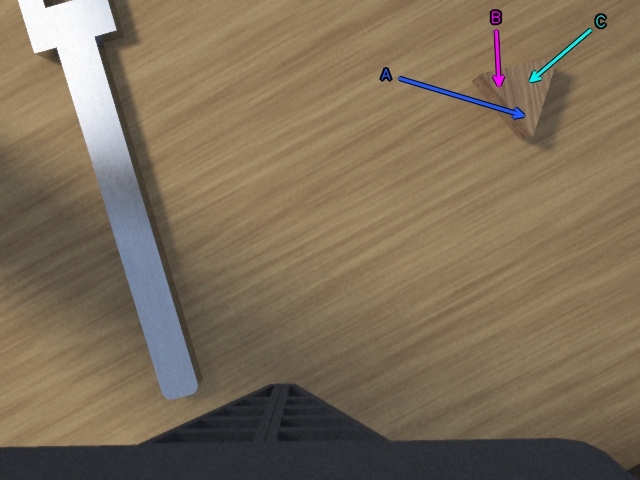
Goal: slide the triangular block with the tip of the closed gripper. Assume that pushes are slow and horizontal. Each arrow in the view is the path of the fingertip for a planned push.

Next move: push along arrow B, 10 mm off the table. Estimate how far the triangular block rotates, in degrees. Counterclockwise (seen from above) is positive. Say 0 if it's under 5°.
21
